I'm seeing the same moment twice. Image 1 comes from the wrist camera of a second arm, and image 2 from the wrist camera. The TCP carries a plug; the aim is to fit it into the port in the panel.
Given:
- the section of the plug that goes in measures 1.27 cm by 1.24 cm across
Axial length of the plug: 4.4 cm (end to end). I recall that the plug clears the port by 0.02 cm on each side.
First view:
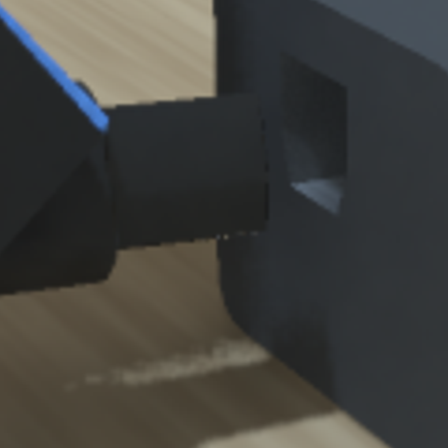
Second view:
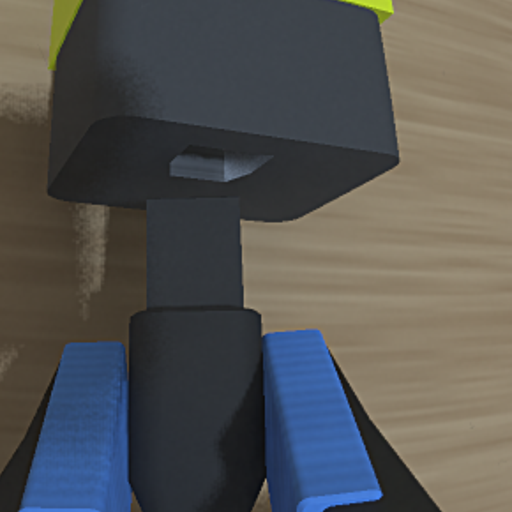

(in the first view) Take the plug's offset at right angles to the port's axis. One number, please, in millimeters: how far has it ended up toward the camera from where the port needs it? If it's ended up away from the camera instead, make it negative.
-3.2 mm
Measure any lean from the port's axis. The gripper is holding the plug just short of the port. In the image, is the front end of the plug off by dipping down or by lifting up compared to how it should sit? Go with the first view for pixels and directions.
down
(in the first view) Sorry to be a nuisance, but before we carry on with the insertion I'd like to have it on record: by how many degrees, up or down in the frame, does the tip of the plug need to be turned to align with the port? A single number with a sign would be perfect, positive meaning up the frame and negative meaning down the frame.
+3°
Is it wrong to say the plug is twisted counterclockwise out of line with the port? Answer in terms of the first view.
No
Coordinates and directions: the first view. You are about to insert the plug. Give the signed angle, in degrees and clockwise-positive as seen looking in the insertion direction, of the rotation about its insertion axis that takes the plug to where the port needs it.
+23°
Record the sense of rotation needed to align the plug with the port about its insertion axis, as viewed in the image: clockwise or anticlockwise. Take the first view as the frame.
clockwise
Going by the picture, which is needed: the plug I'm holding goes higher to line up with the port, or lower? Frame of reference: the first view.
higher
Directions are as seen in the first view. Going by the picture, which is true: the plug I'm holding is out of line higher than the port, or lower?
lower
